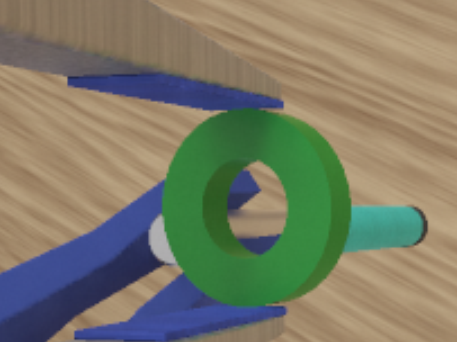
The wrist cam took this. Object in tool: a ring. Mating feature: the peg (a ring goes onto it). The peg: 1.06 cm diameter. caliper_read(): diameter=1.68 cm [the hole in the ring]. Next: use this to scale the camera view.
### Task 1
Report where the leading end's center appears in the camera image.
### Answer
(267, 208)
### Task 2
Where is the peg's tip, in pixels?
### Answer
(170, 238)
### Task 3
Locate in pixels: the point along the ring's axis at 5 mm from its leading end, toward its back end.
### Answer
(249, 208)
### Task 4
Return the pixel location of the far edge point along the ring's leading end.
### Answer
(188, 211)
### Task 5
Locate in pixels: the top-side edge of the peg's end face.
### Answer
(169, 213)
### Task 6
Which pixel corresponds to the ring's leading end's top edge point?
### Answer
(263, 112)
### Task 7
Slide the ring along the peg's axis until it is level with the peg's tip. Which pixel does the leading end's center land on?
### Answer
(279, 208)
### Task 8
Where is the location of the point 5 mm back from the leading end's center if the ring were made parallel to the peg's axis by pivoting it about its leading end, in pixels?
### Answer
(251, 208)
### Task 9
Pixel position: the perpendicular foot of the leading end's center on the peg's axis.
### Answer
(156, 238)
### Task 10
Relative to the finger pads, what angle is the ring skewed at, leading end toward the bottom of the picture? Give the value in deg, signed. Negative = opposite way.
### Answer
+0.2
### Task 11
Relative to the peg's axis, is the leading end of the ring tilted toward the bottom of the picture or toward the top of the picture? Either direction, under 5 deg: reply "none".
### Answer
none
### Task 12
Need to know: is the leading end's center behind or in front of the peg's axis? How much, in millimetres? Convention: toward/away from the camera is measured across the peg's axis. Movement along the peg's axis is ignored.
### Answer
22.6 mm in front
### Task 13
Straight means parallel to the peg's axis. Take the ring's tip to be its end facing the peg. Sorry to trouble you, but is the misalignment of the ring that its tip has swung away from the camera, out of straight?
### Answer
No
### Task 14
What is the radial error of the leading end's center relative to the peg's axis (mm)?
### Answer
23.1
